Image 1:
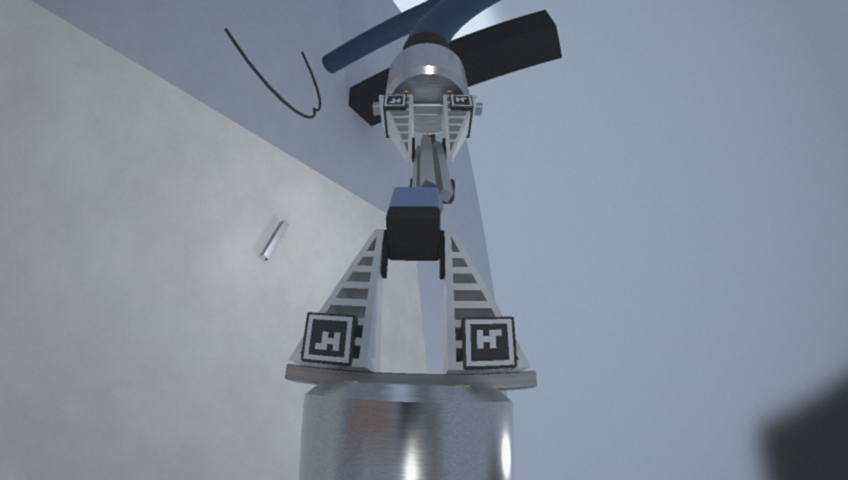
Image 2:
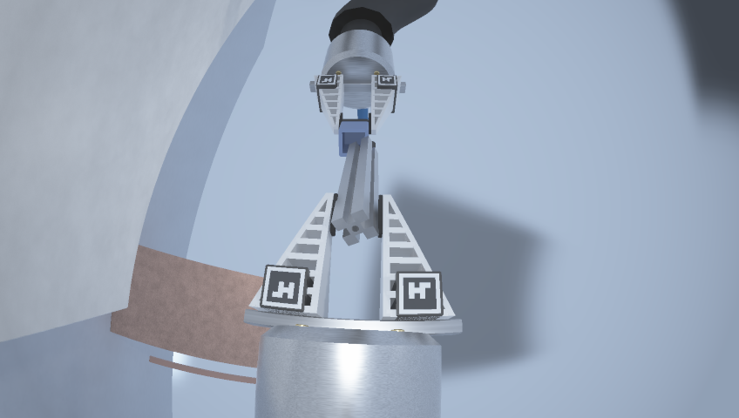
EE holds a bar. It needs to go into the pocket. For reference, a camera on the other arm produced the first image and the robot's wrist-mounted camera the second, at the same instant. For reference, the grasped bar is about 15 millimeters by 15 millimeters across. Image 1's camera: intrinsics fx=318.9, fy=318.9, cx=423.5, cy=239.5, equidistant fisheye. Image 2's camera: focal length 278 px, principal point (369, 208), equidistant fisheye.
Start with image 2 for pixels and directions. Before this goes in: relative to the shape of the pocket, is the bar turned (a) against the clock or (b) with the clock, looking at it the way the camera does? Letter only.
a
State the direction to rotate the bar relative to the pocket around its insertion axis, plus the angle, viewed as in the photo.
clockwise, 28°
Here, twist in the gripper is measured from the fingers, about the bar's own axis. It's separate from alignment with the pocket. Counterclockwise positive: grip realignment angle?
-28°
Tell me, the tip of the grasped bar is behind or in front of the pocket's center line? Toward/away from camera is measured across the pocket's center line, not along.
Behind
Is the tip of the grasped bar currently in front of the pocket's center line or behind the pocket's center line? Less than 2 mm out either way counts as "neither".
Behind
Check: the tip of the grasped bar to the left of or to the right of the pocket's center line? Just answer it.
Right
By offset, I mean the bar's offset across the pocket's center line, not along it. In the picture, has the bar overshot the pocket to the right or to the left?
It has overshot to the right.
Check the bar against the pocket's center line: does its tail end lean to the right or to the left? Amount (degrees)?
Left, 1°
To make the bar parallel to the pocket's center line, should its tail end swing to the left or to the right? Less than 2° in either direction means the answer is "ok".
ok
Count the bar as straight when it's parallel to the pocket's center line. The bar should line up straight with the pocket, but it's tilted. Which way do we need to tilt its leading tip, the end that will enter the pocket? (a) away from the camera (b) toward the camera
a
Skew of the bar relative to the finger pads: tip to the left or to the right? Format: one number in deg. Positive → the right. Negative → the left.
0
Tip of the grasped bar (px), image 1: (431, 199)
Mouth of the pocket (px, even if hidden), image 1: (416, 207)
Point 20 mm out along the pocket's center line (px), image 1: (418, 192)
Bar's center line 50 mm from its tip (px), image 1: (429, 164)
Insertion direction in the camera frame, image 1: [-0.02, 0.51, -0.86]
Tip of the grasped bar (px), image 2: (363, 148)
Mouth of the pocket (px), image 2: (353, 143)
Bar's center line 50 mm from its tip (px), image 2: (360, 183)
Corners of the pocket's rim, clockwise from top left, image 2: (342, 132), (364, 132), (364, 153), (342, 153)
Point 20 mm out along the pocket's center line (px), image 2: (352, 153)
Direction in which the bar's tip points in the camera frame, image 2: [0.02, -0.56, 0.83]
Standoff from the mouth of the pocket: 2.3 mm
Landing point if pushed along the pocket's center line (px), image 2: (363, 147)
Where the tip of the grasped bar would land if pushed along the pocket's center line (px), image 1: (431, 201)
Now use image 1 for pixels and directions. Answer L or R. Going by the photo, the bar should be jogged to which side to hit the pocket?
L
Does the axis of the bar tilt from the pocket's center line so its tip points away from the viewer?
Yes
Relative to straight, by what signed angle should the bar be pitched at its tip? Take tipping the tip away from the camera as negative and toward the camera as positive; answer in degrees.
+2°
